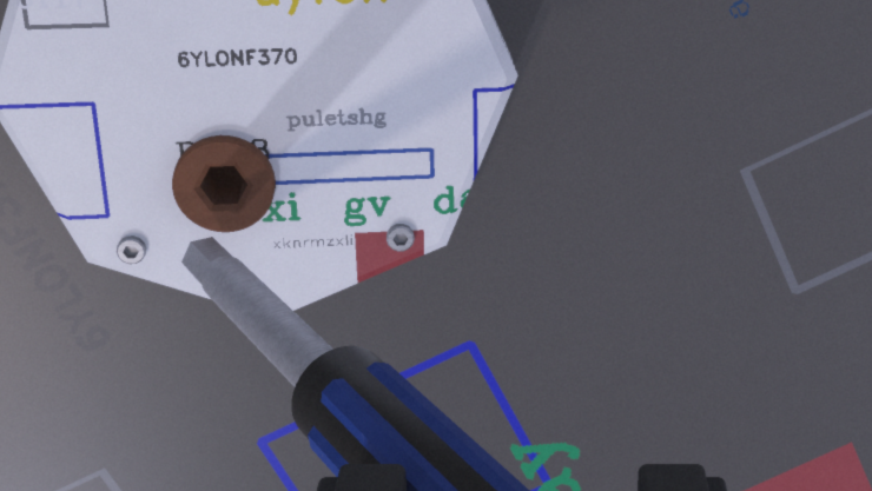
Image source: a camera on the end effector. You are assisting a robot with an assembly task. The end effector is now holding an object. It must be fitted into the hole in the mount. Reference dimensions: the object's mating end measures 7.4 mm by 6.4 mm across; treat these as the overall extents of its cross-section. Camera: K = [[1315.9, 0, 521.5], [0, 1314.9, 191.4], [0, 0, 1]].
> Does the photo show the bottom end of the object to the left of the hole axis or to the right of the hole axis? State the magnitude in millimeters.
left, 0.5 mm
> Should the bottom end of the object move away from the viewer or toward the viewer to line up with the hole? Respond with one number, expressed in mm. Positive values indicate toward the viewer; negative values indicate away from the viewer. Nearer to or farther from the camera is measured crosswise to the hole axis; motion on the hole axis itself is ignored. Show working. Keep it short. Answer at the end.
Tip at [202, 256], hole at [223, 187]
Gap along the axis ≈ 7.4 mm
Pushed straight in, it lands at [207, 237]
Its miss has a component of 52.8 px away from the viewer
Scale that way ≈ 5.4 px/mm
Offset = 52.8 / 5.4 = 9.8 mm
=> 9.8
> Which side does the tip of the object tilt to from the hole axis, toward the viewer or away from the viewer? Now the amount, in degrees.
away, 9°
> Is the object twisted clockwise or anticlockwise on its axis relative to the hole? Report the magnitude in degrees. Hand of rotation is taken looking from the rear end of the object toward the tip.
0°
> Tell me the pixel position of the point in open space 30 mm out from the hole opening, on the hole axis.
[203, 263]
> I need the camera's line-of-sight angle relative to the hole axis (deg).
23°
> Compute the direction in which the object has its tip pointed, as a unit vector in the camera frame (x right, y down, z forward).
[-0.54, -0.31, 0.79]
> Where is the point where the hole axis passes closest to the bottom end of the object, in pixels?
[218, 204]
